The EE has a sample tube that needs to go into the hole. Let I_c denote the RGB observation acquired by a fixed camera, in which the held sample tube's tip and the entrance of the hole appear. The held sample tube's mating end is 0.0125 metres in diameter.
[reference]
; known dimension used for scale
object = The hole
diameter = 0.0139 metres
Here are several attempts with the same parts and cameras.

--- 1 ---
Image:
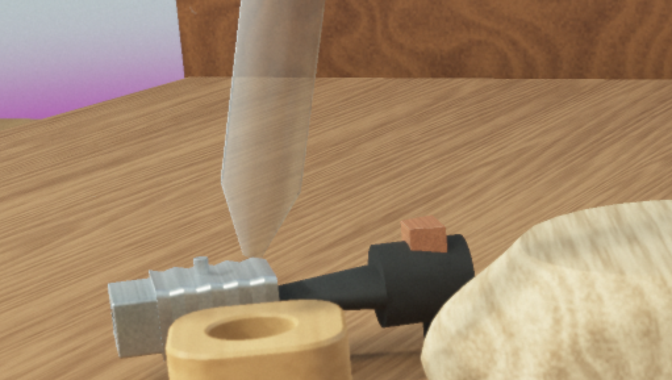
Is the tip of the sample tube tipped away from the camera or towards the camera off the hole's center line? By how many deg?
3 deg away

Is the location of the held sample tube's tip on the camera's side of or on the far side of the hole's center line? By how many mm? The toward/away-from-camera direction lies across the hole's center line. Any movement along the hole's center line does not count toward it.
2.3 mm to the far side

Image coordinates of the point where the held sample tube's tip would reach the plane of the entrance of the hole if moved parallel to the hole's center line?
[259, 321]

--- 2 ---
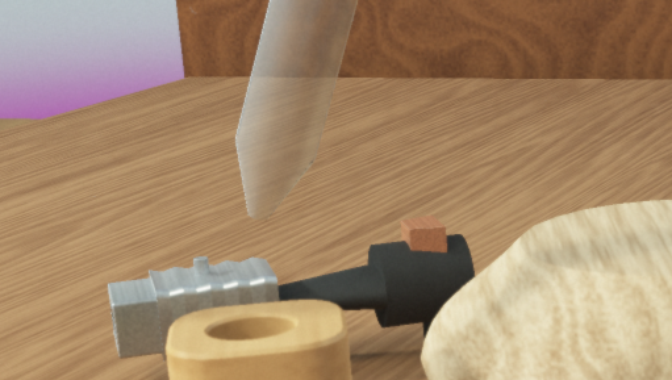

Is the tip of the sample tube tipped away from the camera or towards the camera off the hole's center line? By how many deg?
8 deg away

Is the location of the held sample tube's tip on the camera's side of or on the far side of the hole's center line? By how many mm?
1.6 mm to the camera's side

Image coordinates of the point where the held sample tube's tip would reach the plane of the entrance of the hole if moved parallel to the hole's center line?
[269, 327]

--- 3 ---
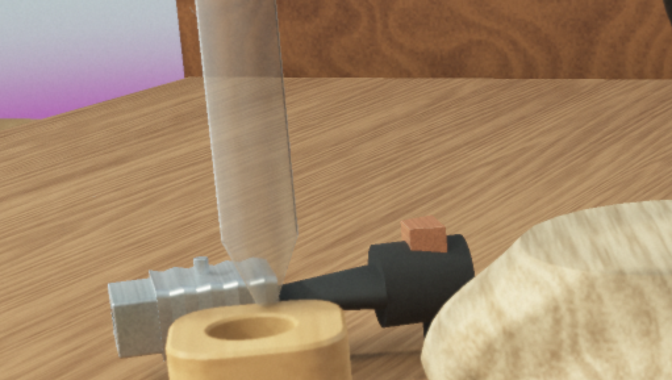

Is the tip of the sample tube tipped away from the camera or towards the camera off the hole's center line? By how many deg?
0 deg

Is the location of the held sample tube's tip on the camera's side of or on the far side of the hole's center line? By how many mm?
11.0 mm to the far side

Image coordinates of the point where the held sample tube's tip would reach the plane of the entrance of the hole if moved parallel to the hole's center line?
[267, 306]

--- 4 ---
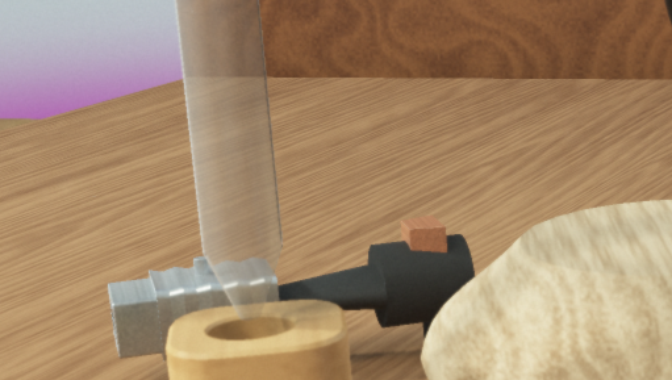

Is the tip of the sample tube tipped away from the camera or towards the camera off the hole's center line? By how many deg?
0 deg

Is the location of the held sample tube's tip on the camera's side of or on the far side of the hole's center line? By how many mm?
0.0 mm

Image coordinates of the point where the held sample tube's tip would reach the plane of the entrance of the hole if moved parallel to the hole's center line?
[251, 326]

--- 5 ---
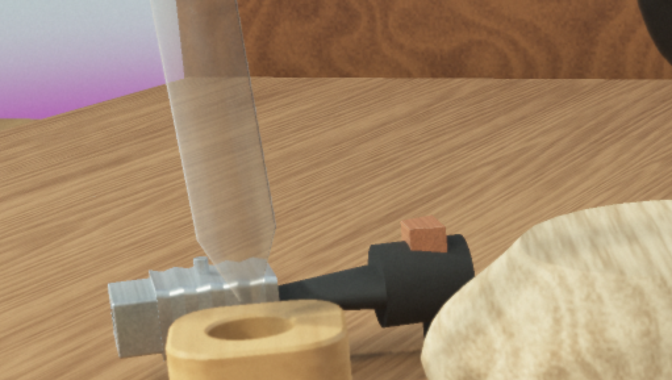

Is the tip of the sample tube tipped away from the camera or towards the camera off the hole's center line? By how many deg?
6 deg away

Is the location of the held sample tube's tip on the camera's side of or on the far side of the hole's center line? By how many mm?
1.7 mm to the far side

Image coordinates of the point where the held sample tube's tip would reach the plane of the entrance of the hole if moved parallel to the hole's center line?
[251, 323]

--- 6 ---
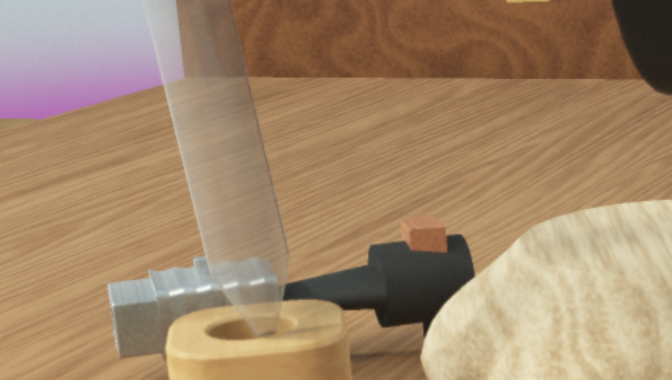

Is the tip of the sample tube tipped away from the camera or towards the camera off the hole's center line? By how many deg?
5 deg towards

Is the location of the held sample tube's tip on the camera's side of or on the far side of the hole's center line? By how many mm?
6.6 mm to the camera's side

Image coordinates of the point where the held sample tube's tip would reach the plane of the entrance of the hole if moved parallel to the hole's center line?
[267, 336]

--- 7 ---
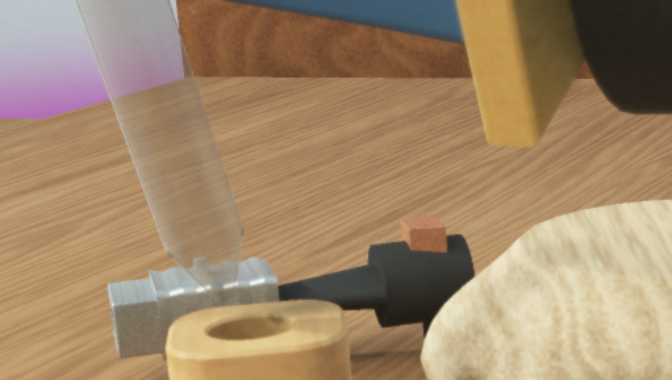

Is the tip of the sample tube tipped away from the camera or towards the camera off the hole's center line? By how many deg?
18 deg away

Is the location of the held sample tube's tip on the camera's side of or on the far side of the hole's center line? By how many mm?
2.2 mm to the far side

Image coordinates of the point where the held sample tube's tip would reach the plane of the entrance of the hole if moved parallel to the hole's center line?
[227, 325]

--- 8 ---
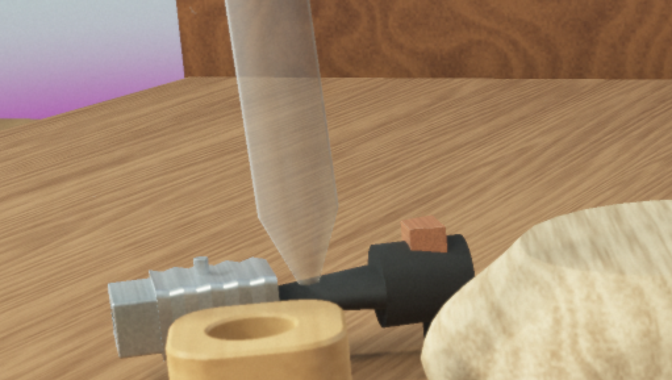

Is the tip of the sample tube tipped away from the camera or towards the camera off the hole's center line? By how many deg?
4 deg towards

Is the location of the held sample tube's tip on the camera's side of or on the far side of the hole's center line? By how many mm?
4.0 mm to the camera's side

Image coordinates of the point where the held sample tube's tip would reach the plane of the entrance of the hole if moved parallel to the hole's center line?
[313, 327]
